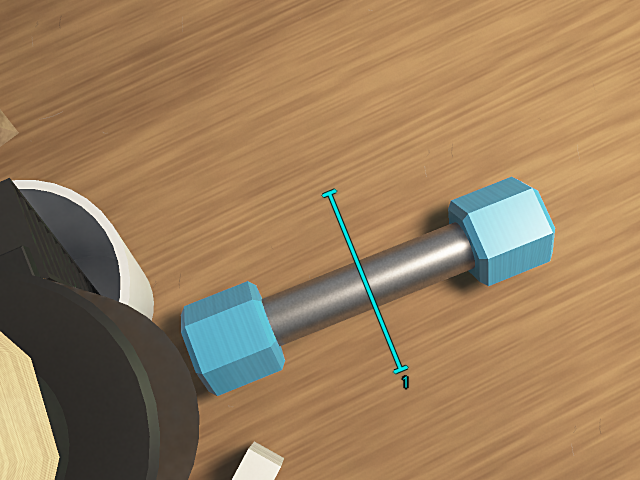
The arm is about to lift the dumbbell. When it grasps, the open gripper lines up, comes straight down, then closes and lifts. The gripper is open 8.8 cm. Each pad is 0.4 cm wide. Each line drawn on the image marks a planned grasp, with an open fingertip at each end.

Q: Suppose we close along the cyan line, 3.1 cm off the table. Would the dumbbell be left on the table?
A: Yes
